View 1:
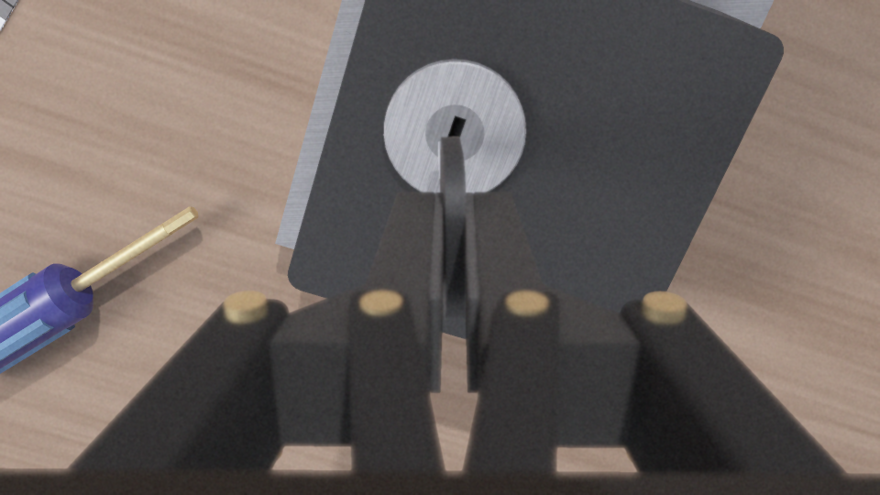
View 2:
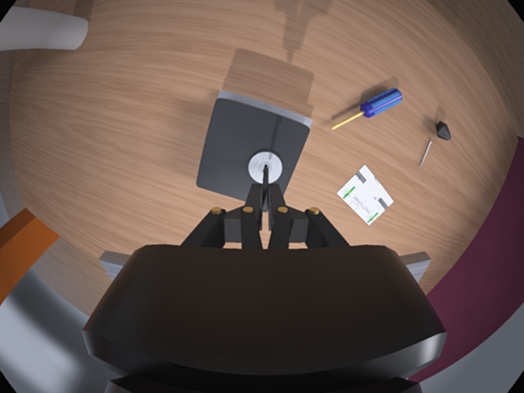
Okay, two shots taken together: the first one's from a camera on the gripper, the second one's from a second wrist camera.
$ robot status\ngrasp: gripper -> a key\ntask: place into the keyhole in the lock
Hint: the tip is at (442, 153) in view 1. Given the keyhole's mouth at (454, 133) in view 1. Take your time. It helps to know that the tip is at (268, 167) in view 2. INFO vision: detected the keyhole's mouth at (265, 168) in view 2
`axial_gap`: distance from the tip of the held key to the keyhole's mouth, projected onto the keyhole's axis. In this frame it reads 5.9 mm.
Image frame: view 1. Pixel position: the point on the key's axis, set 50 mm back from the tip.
(453, 236)
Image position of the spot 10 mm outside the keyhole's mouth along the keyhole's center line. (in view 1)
(455, 146)
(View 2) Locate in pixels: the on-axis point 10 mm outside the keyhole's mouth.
(265, 171)
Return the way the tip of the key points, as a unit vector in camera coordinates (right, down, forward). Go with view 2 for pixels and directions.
[0.06, -0.47, 0.88]
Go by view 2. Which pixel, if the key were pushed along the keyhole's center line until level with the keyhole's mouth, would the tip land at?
(268, 165)
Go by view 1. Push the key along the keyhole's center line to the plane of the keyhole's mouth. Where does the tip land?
(442, 146)
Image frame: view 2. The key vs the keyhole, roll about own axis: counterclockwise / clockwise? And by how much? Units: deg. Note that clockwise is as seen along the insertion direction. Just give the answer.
Counterclockwise, 19°
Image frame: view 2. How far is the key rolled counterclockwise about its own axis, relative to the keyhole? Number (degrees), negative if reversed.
+19
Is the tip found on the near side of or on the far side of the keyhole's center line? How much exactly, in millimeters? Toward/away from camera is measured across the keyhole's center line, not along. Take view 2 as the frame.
Near side, 2.9 mm
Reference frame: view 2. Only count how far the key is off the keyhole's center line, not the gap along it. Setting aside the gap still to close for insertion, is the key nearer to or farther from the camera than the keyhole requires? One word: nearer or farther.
nearer
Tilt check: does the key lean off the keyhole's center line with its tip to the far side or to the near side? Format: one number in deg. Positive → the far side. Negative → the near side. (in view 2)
-2
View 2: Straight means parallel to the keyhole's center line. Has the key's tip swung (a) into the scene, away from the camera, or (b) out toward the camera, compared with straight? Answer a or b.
b
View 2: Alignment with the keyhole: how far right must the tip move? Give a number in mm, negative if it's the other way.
-2.6
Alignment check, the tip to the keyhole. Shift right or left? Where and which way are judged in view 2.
Left
